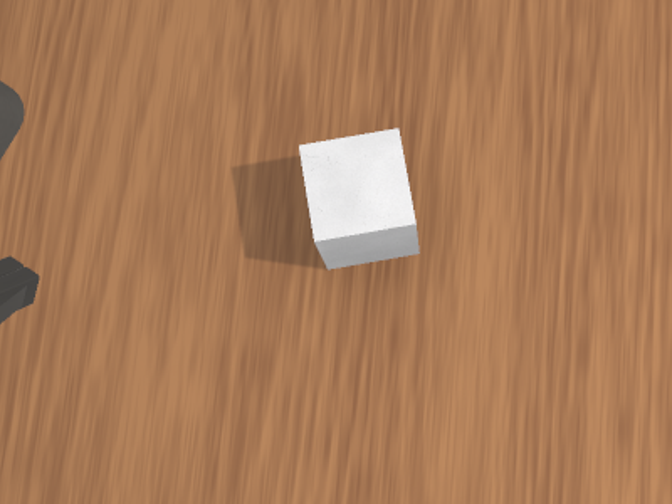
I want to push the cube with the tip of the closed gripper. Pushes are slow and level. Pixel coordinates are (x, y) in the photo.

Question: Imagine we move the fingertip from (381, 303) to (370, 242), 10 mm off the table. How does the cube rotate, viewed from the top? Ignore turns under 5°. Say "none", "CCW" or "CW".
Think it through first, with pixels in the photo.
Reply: In the photo, it goes mostly up.
The center of mass is at (361, 201). Projected to the push's height, it's at (364, 210).
The push's line passes through the center of mass.
Pushing up, through the center of mass, slides it with almost no turn.
Answer: none
